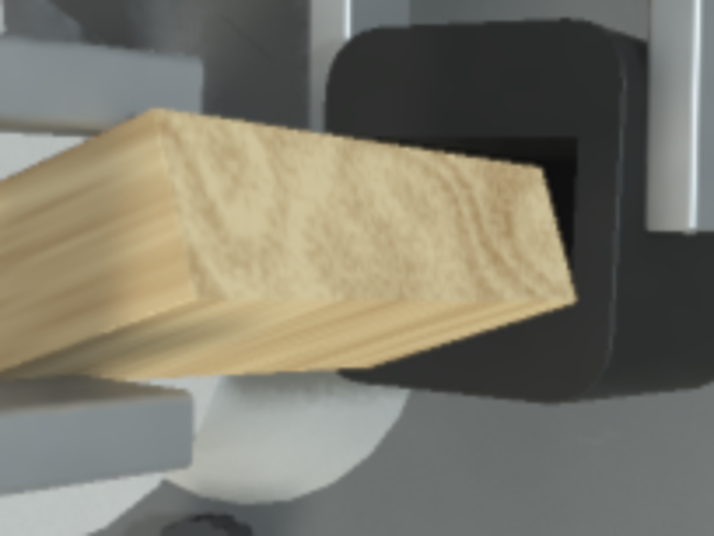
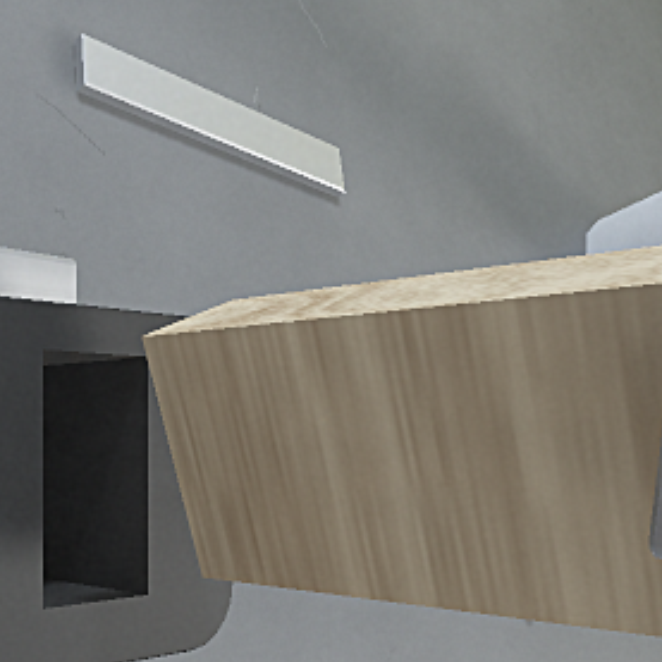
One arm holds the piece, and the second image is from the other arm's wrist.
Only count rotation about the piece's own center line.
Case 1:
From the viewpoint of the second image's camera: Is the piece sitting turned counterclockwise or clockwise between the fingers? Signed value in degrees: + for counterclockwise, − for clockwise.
19

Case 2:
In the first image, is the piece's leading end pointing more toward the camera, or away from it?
Away
